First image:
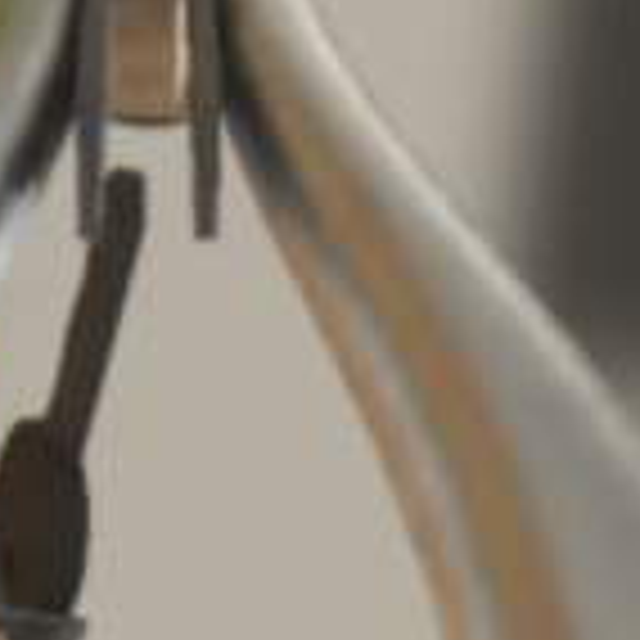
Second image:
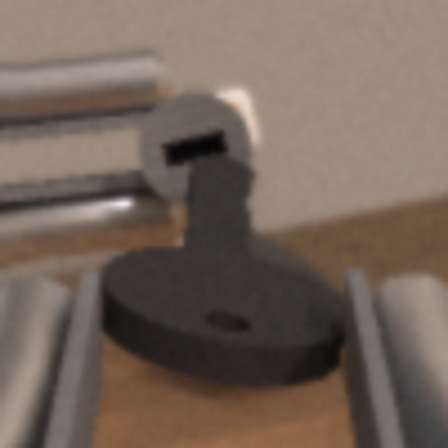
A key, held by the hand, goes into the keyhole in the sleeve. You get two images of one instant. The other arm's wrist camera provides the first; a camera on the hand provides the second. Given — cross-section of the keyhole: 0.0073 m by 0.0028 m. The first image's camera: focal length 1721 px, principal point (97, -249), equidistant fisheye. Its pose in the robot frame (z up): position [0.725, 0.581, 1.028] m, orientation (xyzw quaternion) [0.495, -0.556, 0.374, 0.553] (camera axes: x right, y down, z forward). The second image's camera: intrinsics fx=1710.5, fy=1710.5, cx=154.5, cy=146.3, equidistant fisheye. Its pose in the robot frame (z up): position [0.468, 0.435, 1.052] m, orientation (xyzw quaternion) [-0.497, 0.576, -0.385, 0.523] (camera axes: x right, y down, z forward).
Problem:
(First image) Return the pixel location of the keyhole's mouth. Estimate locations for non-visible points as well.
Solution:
(150, 95)
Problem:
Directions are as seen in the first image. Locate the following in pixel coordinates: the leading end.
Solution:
(130, 173)
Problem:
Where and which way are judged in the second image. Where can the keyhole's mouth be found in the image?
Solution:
(195, 149)
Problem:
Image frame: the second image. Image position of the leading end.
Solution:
(222, 168)
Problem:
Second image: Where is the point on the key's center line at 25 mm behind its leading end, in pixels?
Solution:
(222, 245)
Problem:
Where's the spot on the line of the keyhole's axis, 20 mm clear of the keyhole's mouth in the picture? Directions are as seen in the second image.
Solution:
(187, 162)
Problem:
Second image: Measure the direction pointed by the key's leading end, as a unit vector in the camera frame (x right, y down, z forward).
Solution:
[0.04, -0.28, 0.96]
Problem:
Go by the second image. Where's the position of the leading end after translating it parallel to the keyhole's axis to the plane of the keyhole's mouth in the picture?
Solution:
(224, 161)
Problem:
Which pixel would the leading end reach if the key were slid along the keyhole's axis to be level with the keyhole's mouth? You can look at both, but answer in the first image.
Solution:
(131, 80)
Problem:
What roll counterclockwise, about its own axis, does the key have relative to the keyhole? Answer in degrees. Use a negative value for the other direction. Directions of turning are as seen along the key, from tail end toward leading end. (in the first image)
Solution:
-24
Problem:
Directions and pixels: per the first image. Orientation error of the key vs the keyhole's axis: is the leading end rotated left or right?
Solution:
Right
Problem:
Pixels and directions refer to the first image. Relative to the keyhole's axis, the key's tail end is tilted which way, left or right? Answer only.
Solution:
Left
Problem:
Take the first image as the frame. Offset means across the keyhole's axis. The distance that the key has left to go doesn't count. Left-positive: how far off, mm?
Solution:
1.7 mm
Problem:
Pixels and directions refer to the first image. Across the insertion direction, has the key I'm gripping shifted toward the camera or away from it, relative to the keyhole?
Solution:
It has shifted away from the camera.
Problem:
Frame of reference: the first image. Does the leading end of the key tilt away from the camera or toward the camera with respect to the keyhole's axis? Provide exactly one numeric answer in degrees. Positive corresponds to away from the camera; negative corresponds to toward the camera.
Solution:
0
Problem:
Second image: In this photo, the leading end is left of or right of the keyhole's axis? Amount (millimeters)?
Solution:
3.3 mm right
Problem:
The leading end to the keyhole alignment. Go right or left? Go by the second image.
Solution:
Left
